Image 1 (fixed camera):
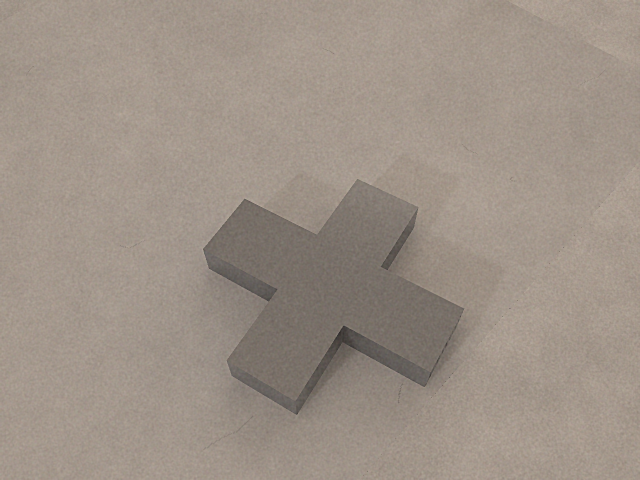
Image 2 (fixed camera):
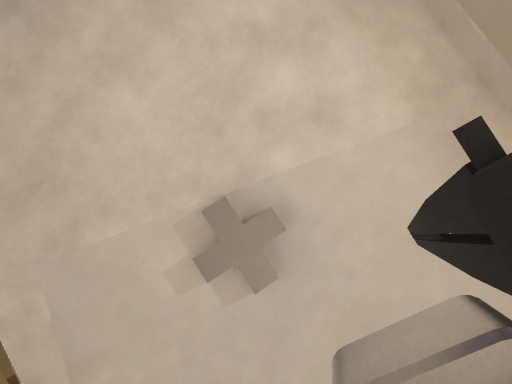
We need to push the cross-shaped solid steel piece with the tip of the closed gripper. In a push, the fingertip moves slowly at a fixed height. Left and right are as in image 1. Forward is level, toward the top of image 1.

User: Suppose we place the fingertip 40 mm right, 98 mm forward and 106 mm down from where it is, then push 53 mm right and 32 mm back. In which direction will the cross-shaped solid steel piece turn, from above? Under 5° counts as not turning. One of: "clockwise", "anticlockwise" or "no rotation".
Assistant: no rotation
